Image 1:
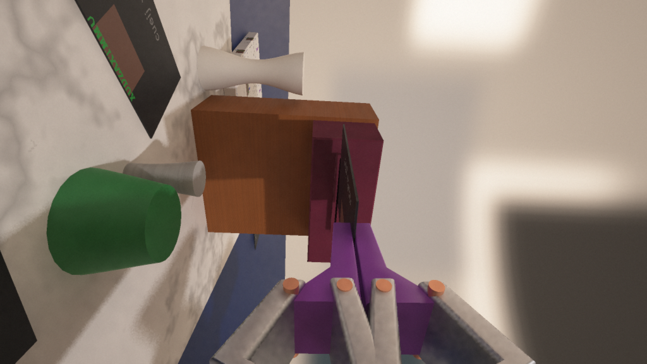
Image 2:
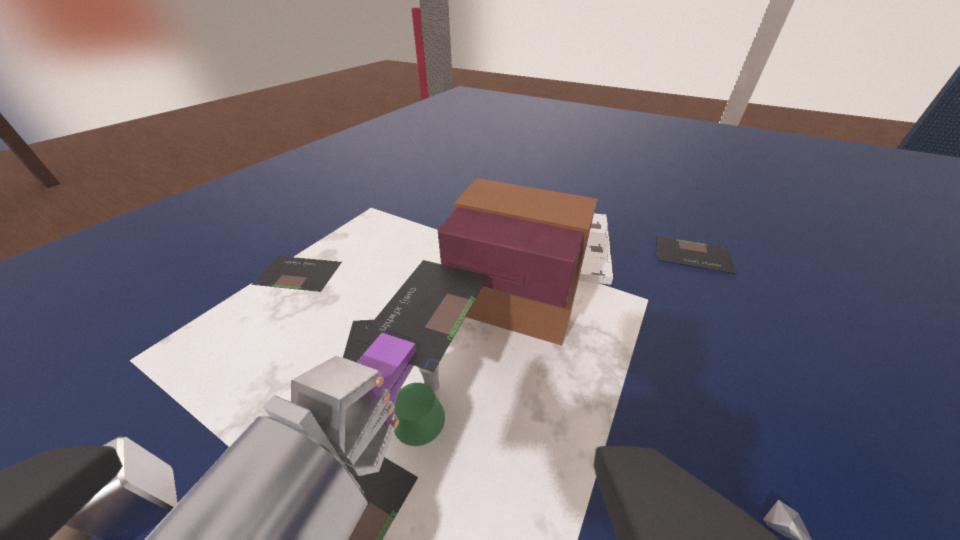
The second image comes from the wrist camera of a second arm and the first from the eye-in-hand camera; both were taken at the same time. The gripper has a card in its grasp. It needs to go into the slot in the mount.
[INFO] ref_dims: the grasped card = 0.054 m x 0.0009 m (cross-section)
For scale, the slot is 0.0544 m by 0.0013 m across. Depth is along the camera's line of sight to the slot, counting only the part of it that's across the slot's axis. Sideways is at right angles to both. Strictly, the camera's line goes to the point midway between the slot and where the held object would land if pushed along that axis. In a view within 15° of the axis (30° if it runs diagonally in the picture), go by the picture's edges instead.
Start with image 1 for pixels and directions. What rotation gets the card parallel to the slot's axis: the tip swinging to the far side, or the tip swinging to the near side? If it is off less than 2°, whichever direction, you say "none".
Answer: none
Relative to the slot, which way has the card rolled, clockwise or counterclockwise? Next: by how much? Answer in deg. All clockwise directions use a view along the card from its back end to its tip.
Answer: Counterclockwise, 1°
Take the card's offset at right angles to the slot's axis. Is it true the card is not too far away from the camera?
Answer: Yes
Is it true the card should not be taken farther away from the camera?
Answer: No
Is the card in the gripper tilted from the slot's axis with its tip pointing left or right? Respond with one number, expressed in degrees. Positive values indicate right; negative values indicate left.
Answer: 1
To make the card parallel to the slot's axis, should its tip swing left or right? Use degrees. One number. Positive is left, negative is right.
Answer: 1
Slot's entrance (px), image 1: (337, 196)
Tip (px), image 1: (340, 166)
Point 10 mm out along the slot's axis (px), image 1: (338, 204)
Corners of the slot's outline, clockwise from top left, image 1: (339, 159), (341, 159), (335, 228), (333, 228)
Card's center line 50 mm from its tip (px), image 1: (345, 210)
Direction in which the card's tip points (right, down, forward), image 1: [0.00, -0.46, 0.89]
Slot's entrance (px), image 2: (484, 273)
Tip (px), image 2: (454, 267)
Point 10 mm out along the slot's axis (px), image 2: (479, 281)
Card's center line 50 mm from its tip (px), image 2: (422, 314)
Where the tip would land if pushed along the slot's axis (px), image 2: (456, 265)
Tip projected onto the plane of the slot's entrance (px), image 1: (340, 164)
